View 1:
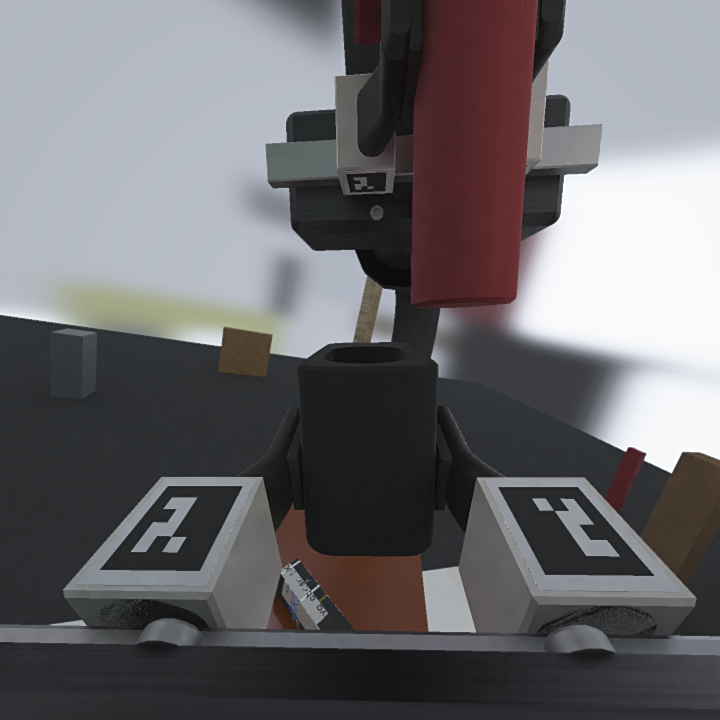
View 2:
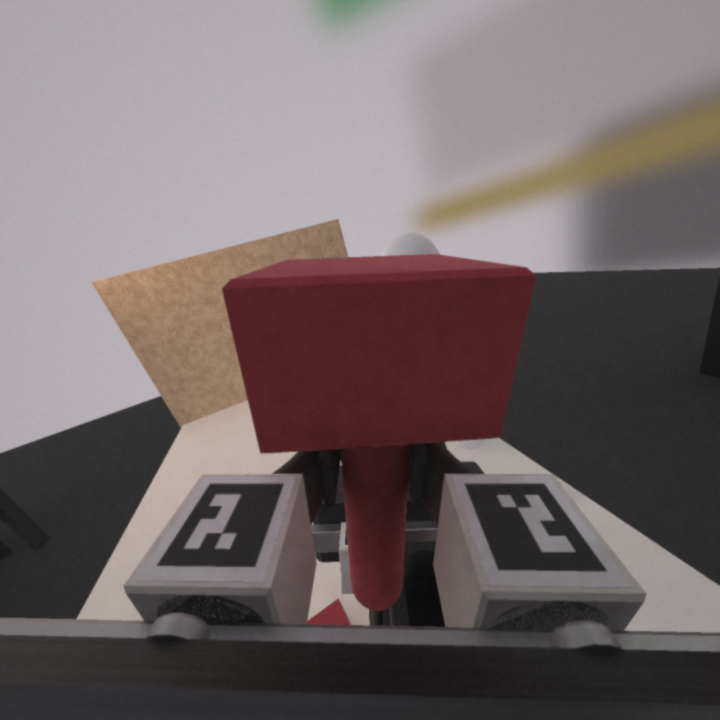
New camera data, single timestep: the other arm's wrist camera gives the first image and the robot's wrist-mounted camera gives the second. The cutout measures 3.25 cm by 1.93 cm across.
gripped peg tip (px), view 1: (455, 305)
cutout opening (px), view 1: (365, 352)
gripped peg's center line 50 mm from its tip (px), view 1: (465, 39)
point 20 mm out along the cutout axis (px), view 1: (364, 271)
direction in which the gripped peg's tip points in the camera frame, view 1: [0.01, 0.99, 0.15]
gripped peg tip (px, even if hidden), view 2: (374, 558)
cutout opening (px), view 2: (435, 601)
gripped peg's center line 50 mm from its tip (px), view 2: (372, 441)
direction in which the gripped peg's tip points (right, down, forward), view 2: [0.03, 0.91, 0.40]
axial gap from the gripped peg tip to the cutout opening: 11.1 mm
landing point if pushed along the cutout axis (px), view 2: (374, 577)
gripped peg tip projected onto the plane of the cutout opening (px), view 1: (453, 356)
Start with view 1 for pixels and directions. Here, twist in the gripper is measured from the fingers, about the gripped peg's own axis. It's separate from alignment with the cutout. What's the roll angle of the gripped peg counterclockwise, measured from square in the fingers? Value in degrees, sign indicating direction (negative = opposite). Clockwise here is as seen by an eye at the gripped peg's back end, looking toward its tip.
5.0
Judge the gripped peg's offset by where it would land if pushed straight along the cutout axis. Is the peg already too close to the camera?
Yes
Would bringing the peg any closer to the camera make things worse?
Yes
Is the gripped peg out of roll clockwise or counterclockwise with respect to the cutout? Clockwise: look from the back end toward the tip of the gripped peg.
counterclockwise
